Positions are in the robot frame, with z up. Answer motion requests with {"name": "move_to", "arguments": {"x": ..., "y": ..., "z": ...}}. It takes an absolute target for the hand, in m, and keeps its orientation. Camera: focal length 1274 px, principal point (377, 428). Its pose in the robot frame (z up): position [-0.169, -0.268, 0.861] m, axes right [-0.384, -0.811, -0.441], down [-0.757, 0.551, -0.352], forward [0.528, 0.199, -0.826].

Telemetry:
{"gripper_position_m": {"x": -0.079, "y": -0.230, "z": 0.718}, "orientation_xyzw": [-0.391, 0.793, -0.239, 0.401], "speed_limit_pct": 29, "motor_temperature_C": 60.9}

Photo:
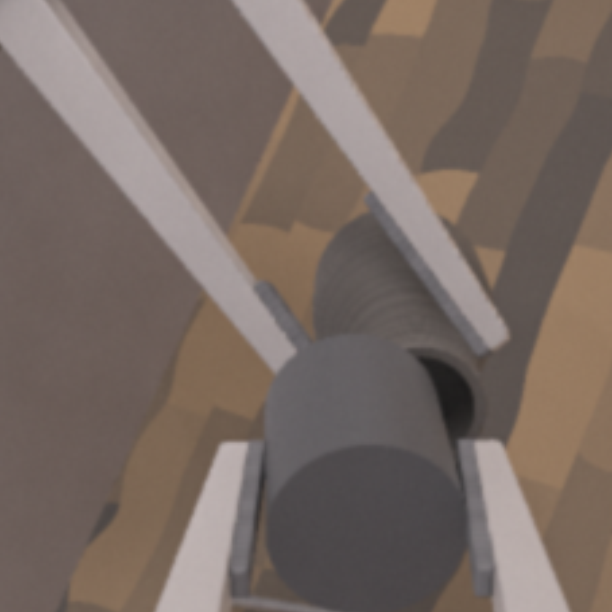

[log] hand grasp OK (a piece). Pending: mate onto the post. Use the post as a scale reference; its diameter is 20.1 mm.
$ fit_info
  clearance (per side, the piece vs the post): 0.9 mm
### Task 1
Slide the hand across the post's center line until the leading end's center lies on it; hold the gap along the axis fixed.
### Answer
{"name": "move_to", "arguments": {"x": -0.083, "y": -0.238, "z": 0.713}}
